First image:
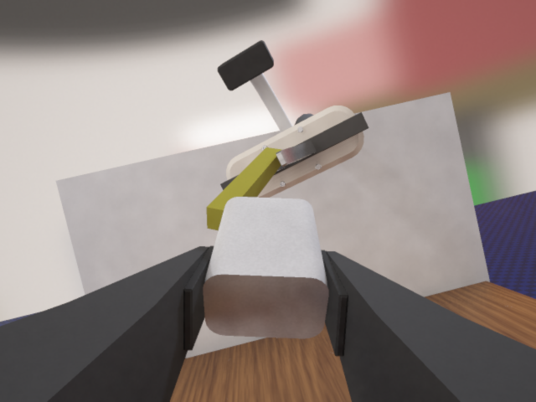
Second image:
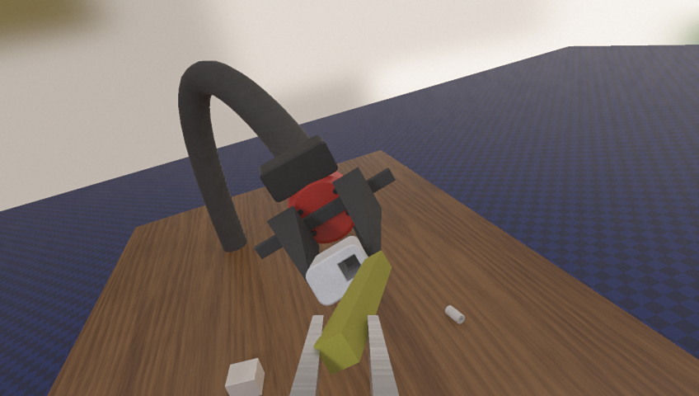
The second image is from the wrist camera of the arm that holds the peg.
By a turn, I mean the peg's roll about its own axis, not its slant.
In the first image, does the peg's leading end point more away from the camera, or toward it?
Toward
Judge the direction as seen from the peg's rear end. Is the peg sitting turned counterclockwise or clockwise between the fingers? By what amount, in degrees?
Counterclockwise, 32 degrees
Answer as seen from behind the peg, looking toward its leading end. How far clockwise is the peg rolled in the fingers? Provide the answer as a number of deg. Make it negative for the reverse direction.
-32
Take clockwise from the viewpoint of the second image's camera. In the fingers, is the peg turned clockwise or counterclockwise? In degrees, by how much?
Counterclockwise, 32 degrees
